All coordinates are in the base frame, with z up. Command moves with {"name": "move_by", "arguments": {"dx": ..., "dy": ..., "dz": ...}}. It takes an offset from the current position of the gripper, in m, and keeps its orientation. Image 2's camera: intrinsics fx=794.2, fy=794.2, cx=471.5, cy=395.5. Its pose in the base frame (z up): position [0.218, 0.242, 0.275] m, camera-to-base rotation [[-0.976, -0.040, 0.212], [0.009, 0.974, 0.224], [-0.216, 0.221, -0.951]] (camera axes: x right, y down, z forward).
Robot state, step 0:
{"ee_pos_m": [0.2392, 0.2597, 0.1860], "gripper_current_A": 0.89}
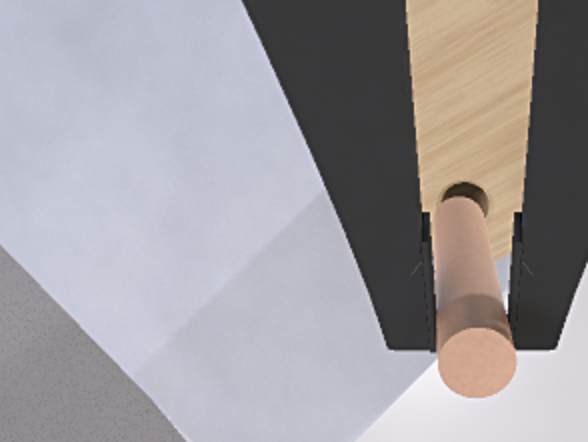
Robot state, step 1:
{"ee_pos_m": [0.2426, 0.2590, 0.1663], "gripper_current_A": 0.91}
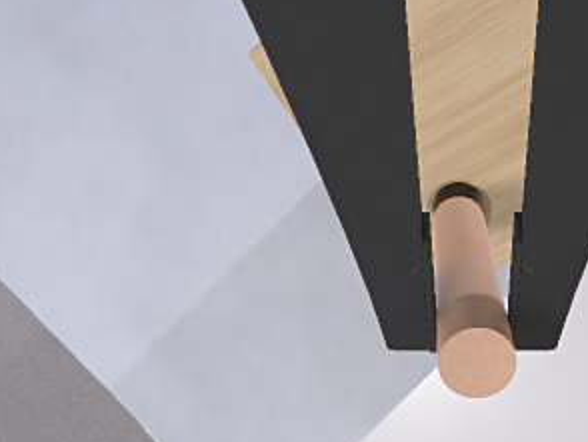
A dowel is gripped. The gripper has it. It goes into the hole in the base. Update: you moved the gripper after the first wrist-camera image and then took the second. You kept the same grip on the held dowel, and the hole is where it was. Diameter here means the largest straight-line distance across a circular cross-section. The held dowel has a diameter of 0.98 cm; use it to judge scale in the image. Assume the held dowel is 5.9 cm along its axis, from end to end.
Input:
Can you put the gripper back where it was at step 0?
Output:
{"name": "move_by", "arguments": {"dx": -0.0034, "dy": 0.0007, "dz": 0.0197}}
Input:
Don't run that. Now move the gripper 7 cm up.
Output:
{"name": "move_by", "arguments": {"dx": 0.0000, "dy": 0.0000, "dz": 0.0700}}
